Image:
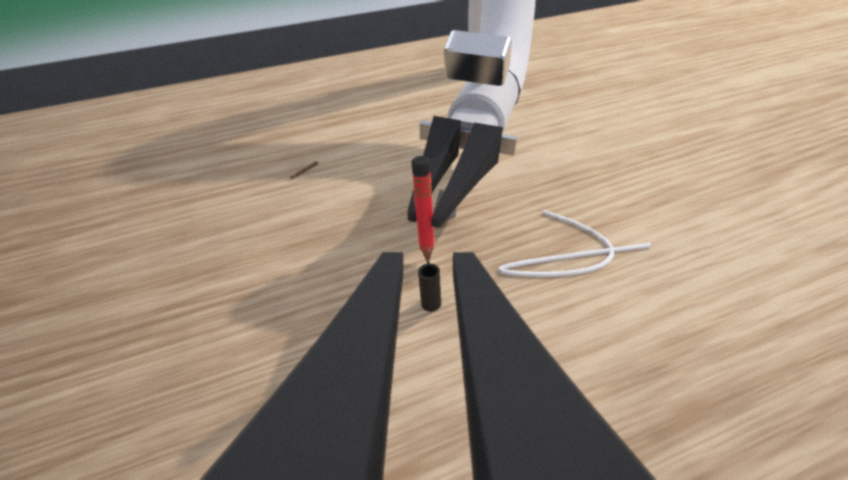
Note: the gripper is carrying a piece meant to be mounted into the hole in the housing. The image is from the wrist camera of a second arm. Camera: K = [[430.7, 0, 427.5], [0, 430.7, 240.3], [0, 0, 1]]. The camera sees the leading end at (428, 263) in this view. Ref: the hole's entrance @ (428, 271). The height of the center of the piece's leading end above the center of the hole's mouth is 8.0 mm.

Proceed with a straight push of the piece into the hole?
Yes. It's lined up and straight, so guide it straight in.
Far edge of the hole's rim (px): (428, 265)
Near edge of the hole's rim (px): (429, 277)
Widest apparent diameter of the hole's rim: 16 px
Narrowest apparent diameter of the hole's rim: 12 px
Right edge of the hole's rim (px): (437, 270)
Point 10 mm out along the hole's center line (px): (428, 262)
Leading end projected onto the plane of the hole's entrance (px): (428, 270)
